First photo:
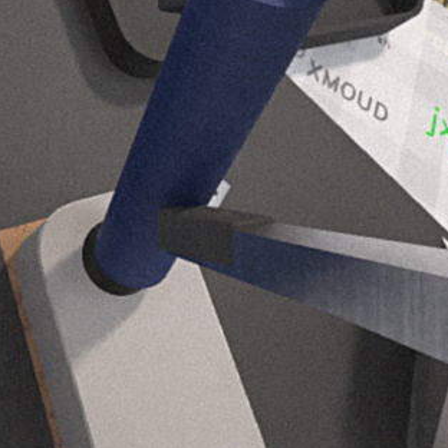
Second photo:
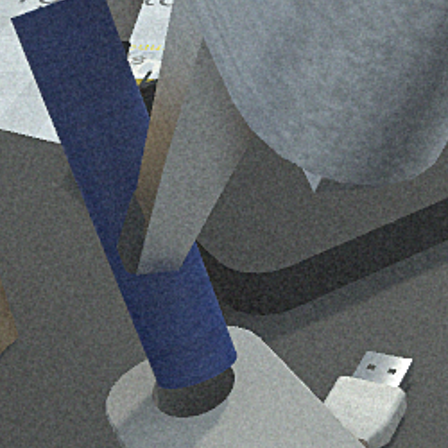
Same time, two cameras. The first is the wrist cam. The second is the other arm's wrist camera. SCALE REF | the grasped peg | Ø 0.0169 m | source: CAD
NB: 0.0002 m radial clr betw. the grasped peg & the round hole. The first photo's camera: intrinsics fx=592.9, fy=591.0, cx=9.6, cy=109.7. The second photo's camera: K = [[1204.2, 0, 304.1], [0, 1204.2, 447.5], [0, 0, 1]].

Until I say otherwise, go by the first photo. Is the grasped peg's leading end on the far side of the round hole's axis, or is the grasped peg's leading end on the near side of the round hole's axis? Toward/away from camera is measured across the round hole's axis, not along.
Far side
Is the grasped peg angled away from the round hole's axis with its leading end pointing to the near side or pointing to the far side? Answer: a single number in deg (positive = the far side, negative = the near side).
-8
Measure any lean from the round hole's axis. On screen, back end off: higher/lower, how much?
Higher, 23°
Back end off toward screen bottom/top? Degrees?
Toward screen top, 23°
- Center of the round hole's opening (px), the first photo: x=119, y=256
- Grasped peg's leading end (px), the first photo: x=132, y=253
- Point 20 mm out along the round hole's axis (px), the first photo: x=150, y=244
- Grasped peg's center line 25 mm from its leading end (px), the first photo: x=165, y=184
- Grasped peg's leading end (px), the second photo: x=197, y=369
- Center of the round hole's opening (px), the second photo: x=193, y=385
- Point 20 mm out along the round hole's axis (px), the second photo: x=164, y=312
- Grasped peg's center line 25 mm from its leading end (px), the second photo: x=152, y=252
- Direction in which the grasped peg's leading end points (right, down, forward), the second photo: [0.31, 0.87, 0.39]
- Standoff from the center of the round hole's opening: 3.6 mm
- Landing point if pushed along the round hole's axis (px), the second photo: x=202, y=381
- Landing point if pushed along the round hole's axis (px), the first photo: x=127, y=255
